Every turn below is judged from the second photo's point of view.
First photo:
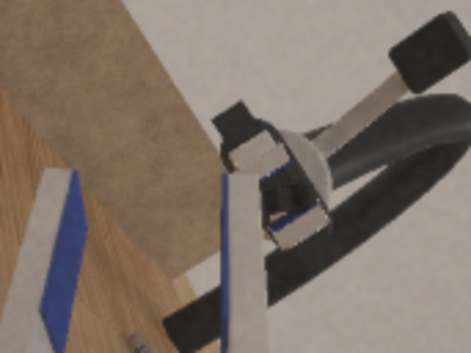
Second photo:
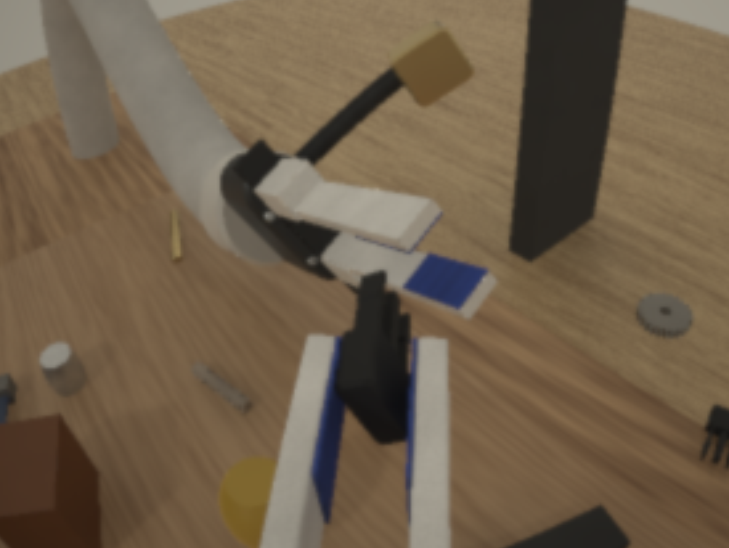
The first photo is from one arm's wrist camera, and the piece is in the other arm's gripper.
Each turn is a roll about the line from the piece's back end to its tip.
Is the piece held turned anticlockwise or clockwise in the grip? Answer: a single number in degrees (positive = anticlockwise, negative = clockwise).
21.5

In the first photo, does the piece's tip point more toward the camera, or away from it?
Toward

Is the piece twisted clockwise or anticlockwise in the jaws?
Anticlockwise
